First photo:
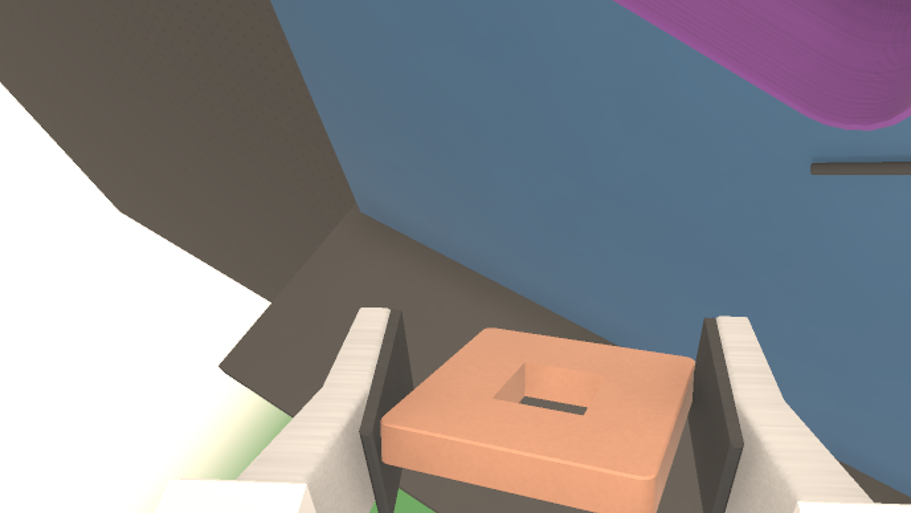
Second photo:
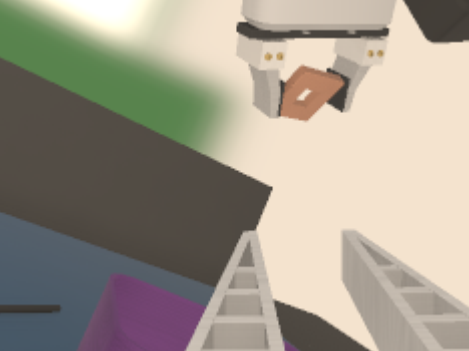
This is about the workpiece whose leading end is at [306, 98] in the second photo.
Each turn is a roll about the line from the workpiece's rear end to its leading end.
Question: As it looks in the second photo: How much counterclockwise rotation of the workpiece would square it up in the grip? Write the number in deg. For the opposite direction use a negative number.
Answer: 18.0

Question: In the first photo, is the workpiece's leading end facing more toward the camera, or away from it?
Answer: toward
